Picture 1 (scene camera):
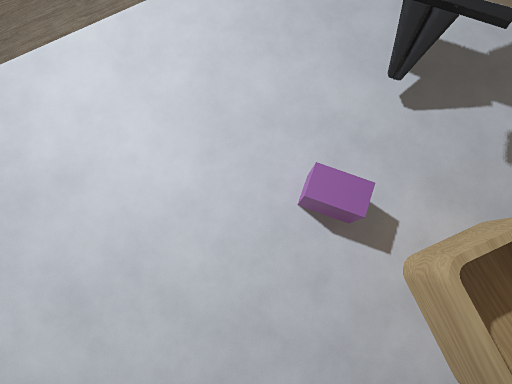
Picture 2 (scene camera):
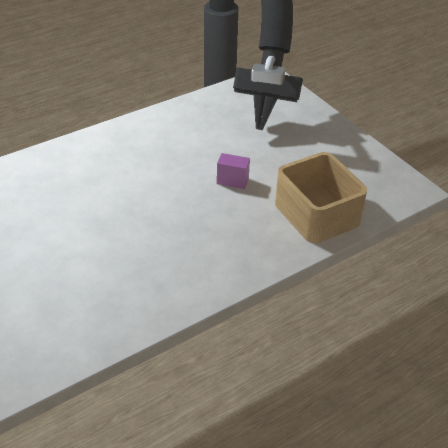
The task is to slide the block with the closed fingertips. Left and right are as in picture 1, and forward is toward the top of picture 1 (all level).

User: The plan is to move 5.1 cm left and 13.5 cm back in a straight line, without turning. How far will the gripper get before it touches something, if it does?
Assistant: About 11.3 cm
